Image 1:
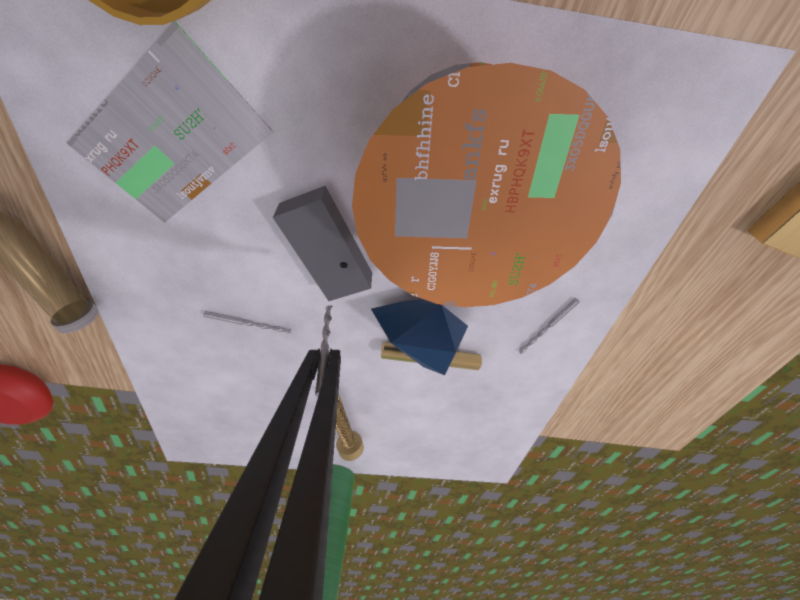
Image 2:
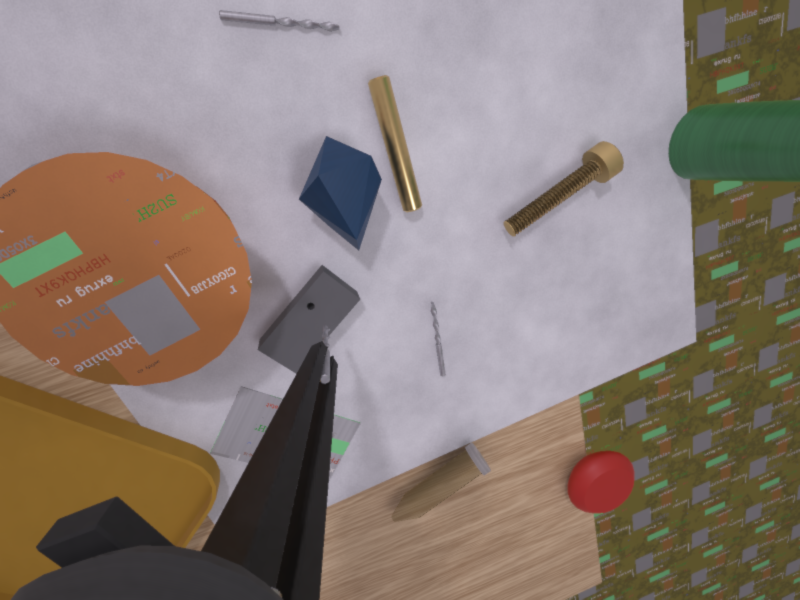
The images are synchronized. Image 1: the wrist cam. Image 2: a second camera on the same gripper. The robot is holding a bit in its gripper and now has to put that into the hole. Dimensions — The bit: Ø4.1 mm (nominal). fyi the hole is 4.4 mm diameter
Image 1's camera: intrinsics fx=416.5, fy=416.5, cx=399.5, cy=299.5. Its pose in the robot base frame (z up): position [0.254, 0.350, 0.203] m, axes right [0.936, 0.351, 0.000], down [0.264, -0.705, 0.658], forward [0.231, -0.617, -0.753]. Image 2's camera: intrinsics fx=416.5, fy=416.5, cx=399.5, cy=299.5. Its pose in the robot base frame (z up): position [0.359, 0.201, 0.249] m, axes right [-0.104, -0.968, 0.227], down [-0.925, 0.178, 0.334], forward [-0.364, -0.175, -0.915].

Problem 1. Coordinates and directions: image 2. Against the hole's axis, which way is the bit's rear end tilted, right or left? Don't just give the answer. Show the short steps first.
Leading end at (326, 327)
50 mm back along its center line: (325, 371)
If it were straight, that would be at (334, 375)
The difference has a component of 8.6 px left
At about 2.45 px/mm, that's 8.6 / 2.45 = 3.5 mm
Its rear end leans asin(3.5 / 50) = 4° that way, so its leading end points right
So: left
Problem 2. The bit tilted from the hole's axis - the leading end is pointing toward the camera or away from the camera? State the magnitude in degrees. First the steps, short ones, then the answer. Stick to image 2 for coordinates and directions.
Leading end at (326, 327)
50 mm back along its center line: (325, 371)
If it were straight, that would be at (334, 375)
The difference has a component of 4.4 px toward the camera
At about 2.11 px/mm, that's 4.4 / 2.11 = 2.1 mm
Its rear end leans asin(2.1 / 50) = 2° that way, so its leading end points away from the camera
So: away, 2 degrees
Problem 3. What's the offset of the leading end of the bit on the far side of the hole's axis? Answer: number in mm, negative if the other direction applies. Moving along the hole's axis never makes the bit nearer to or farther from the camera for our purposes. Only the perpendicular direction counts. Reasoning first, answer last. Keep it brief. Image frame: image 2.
Image 2: leading end at (326, 327), hole at (310, 306)
Image 1: leading end at (329, 306), hole at (343, 265)
Let g be the gap along the axis, d the offset away from image 2's camera, and s the offset to the right in image 2
s ≈ 6.9 mm
In image 2 it looks 12.0 mm out along the axis: 0.35 g + 0.94 d - 0.04 s = 12.0
In image 1 it looks 22.3 mm out along the axis: 0.6 g - 0.15 d + 0.78 s = 22.3
Solving: g = 28.8 mm, d = 2.3 mm
So: 2.3
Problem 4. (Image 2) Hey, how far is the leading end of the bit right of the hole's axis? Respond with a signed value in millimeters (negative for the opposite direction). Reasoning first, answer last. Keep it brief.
Leading end at (326, 327), hole at (310, 306)
Gap along the axis ≈ 28.6 mm
Pushed straight in, it lands at (323, 308)
Its miss has a component of 12.0 px right
Scale that way ≈ 1.74 px/mm
Offset = 12.0 / 1.74 = 6.9 mm
So: 6.9
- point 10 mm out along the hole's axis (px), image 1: (341, 276)
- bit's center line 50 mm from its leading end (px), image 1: (321, 382)
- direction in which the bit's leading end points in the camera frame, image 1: [-0.07, -0.62, 0.78]
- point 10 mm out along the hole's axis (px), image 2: (311, 312)
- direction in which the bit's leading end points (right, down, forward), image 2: [-0.16, -0.30, 0.94]
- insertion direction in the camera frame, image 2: [-0.23, -0.33, 0.91]
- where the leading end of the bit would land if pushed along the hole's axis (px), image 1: (335, 272)
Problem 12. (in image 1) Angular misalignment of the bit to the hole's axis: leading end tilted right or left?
left
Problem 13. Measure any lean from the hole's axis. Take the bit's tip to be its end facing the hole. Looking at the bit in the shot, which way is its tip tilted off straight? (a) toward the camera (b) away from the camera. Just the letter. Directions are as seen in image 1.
b
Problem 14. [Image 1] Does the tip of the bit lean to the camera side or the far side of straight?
It leans to the far side, by 4°.
